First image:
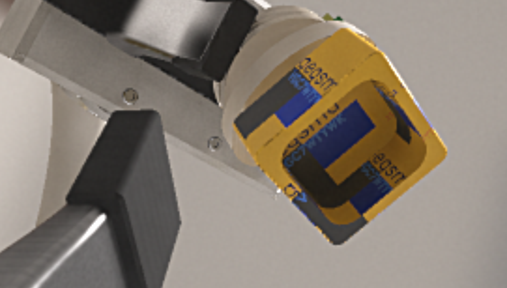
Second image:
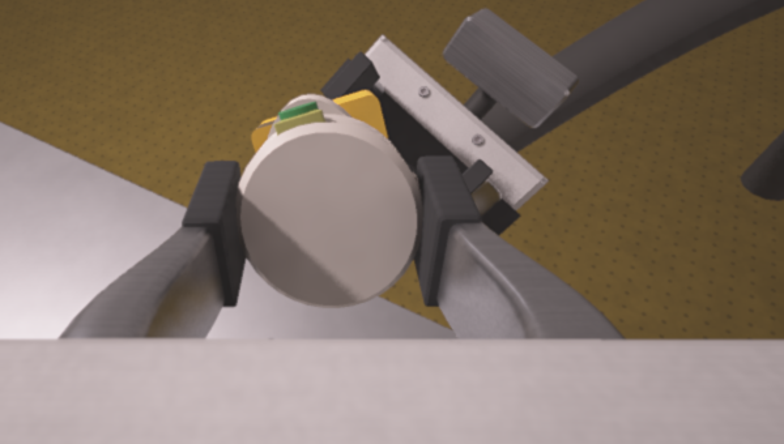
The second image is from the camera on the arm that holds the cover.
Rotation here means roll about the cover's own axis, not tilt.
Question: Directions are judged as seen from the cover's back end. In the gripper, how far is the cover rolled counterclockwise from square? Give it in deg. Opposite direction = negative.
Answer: 15

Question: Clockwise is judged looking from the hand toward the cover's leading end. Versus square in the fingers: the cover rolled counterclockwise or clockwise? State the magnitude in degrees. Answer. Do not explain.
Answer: counterclockwise, 15°

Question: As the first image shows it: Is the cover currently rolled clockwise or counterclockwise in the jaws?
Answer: clockwise
